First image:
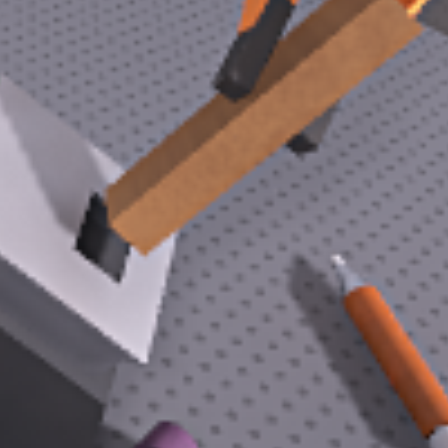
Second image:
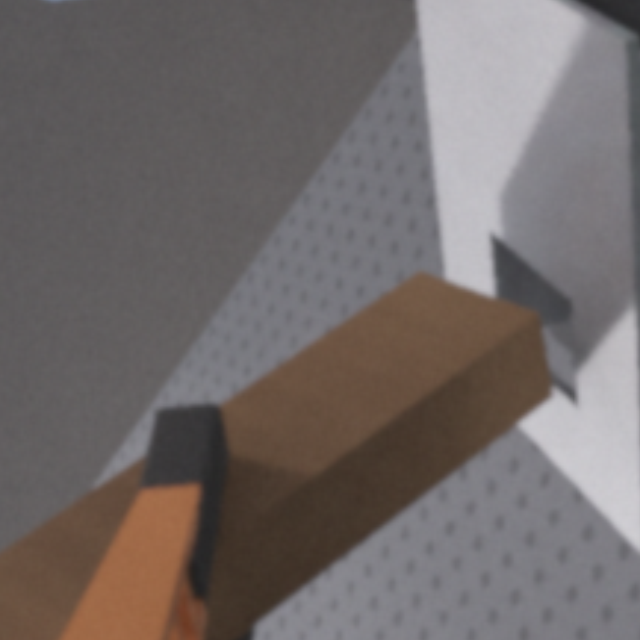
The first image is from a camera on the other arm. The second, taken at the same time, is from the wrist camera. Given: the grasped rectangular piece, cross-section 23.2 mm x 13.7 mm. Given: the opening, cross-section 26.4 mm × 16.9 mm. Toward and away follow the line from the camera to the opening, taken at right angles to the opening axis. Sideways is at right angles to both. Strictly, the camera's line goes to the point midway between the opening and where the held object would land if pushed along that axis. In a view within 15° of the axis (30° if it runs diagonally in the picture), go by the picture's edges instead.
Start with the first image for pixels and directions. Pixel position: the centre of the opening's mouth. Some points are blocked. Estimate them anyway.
[106, 236]
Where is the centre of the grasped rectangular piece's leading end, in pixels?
[123, 222]
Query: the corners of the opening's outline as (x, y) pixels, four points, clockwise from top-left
[93, 190], [137, 224], [120, 284], [73, 248]
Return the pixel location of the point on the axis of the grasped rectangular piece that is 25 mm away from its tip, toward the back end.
[192, 164]
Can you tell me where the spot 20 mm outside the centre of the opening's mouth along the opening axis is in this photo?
[153, 199]
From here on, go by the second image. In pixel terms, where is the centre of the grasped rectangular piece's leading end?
[486, 332]
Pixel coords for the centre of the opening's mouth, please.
[533, 317]
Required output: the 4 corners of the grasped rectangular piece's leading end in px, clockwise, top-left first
[419, 270], [539, 313], [554, 396], [437, 350]
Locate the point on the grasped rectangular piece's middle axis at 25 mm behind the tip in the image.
[357, 424]
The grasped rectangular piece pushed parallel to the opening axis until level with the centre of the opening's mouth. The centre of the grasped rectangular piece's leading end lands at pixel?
[533, 318]
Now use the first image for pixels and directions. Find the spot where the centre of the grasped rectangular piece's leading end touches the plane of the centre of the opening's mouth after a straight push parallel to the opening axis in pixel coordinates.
[106, 235]
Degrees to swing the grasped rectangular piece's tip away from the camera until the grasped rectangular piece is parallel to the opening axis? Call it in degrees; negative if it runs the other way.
22
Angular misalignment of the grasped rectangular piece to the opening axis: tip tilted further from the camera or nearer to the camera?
nearer
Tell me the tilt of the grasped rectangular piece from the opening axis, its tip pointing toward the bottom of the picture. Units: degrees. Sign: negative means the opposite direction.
2
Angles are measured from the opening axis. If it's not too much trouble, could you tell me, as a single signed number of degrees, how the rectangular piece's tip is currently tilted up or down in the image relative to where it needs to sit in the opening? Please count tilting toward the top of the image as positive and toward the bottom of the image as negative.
-2°
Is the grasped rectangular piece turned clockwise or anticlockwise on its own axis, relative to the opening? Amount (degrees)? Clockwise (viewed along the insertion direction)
0 degrees
